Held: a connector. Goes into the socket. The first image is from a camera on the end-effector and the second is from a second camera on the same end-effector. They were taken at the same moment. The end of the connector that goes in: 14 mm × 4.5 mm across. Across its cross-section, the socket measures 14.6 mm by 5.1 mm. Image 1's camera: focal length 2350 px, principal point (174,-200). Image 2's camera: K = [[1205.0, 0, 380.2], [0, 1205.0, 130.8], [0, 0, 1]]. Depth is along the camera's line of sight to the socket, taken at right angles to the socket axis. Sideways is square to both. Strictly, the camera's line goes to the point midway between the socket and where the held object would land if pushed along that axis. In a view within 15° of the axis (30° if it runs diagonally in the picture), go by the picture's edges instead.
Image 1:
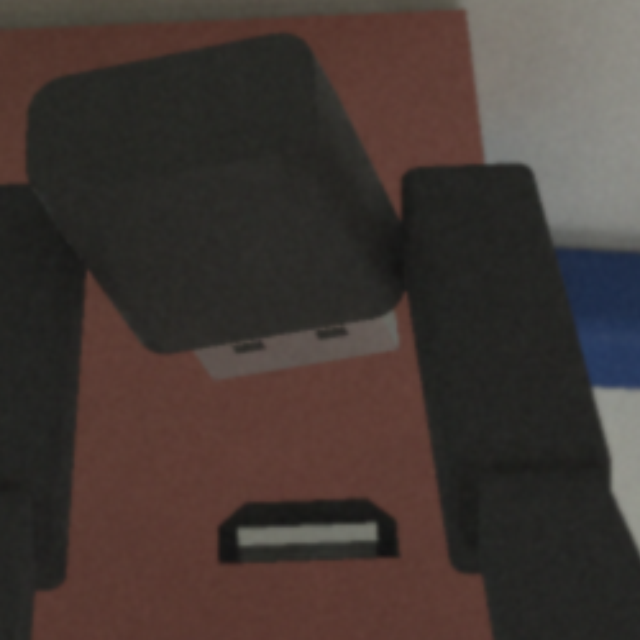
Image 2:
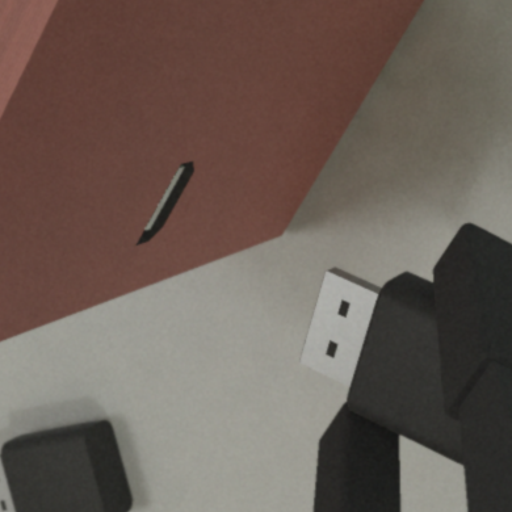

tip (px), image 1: (304,338)
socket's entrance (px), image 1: (307,530)
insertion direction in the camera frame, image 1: [0.04, 0.64, 0.76]
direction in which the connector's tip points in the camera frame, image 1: [0.31, 0.61, 0.73]
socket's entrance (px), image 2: (168,202)
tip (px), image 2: (318,312)
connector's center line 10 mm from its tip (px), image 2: (381,341)
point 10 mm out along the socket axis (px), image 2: (219,245)
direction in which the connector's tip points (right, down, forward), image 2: [-0.87, -0.34, 0.35]
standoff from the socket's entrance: 26.4 mm
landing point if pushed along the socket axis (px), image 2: (182,198)
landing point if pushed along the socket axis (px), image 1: (305,489)
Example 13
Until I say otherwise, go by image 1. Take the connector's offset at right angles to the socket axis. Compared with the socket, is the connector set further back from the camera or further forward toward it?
Further back
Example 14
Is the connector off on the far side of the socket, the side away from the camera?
Yes
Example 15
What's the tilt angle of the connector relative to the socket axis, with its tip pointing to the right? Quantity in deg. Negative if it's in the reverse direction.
+16
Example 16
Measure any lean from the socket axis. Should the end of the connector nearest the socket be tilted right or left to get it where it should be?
left
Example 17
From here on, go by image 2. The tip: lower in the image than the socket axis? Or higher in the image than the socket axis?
higher
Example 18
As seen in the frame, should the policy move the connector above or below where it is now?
Below
